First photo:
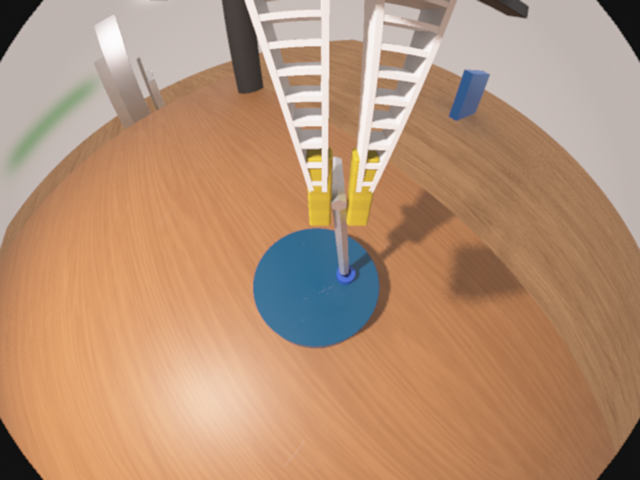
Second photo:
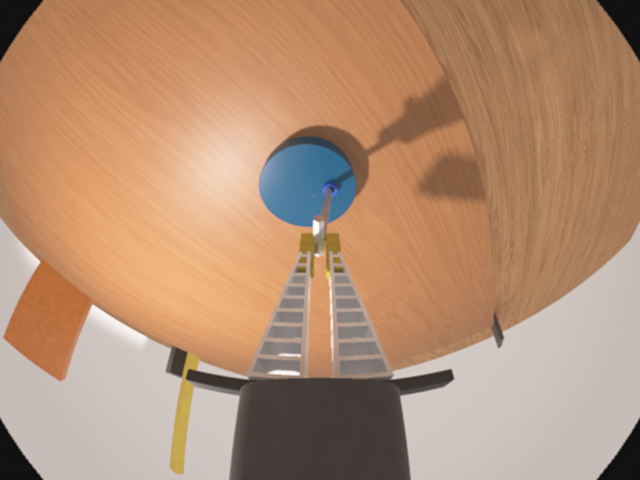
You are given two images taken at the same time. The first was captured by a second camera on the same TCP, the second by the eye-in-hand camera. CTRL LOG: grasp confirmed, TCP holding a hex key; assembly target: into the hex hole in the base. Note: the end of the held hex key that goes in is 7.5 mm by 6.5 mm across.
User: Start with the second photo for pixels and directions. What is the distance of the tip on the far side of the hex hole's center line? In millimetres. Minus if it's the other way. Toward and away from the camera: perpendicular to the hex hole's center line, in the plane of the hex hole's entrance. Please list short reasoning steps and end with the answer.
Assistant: The second photo: tip at (328, 191), hex hole at (330, 190)
The first photo: tip at (344, 270), hex hole at (346, 272)
Let g be the gap along the axis, d the offset away from the second photo's camera, and s the offset to the right in the second photo
s ≈ -1.6 mm
In the second photo it looks 0.1 mm out along the axis: 0.53 g + 0.85 d + 0.01 s = 0.1
In the first photo it looks 1.0 mm out along the axis: 0.4 g - 0.86 d + 0.32 s = 1.0
Solving: g = 1.7 mm, d = -0.9 mm
So: -0.9

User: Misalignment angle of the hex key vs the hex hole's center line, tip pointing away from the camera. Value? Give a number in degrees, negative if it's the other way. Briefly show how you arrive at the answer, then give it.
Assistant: Tip at (328, 191)
50 mm back along its center line: (323, 224)
If it were straight, that would be at (330, 225)
The difference has a component of 1.2 px closer to the camera
At about 0.97 px/mm, that's 1.2 / 0.97 = 1.2 mm
Its rear end leans asin(1.2 / 50) = 1° that way, so its tip points farther from the camera
So: 1

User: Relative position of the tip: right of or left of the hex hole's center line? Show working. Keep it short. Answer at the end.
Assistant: Tip at (328, 191), hex hole at (330, 190)
Gap along the axis ≈ 1.8 mm
Pushed straight in, it lands at (328, 190)
Its miss has a component of 1.7 px left
Scale that way ≈ 1.04 px/mm
Offset = 1.7 / 1.04 = 1.6 mm
So: left

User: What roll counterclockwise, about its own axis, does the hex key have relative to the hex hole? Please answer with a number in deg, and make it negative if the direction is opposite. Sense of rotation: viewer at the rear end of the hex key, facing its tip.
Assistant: -7

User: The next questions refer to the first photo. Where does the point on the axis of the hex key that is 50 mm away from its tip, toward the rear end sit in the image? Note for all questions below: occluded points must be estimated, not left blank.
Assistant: (341, 233)

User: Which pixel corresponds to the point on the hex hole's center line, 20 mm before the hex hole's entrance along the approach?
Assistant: (349, 261)

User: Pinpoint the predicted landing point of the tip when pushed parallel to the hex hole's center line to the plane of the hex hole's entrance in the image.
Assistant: (343, 271)

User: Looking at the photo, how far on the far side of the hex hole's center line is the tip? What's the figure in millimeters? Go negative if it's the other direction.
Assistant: 0.4
